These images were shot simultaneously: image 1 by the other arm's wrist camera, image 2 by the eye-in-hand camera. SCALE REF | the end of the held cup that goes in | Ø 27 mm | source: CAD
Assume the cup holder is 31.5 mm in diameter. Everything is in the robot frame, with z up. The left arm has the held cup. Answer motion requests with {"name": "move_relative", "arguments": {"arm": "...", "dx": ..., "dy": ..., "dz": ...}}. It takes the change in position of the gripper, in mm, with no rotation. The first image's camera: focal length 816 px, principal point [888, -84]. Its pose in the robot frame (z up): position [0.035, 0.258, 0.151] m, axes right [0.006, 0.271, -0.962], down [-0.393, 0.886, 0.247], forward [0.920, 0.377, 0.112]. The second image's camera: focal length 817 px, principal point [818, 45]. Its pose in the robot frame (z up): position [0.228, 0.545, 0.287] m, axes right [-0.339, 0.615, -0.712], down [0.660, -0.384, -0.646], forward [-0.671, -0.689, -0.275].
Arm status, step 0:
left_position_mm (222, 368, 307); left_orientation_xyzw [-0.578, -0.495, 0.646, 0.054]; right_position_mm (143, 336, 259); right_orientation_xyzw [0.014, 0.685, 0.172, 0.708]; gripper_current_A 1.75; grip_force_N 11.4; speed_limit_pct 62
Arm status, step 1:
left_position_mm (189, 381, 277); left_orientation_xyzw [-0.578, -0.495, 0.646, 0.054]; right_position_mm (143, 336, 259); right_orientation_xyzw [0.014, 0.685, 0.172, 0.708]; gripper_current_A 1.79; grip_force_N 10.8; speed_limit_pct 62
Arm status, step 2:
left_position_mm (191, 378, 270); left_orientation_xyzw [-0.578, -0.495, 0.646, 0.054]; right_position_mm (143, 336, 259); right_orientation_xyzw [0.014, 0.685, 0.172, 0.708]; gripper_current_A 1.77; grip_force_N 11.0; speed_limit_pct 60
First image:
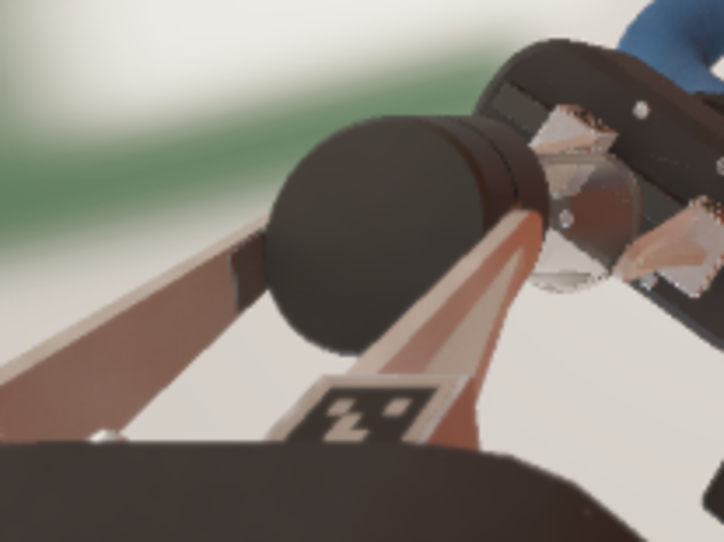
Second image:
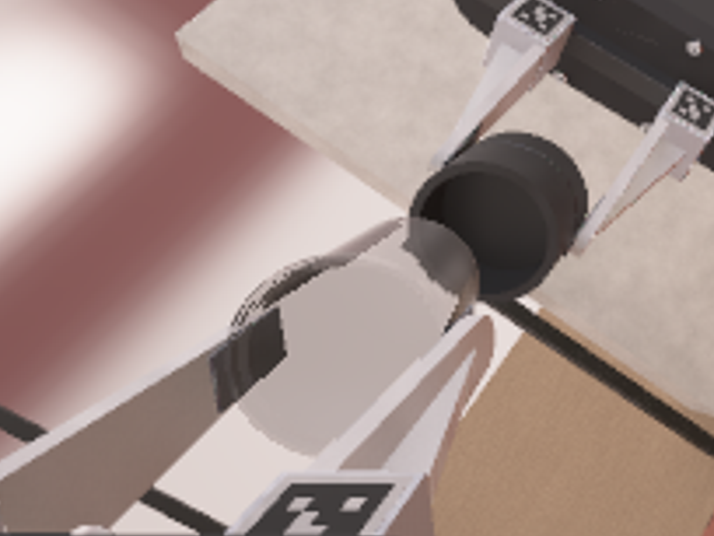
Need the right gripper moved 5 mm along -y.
{"name": "move_relative", "arguments": {"arm": "right", "dx": 0, "dy": -5, "dz": 0}}

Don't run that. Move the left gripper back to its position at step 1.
{"name": "move_relative", "arguments": {"arm": "left", "dx": -2, "dy": 3, "dz": 7}}
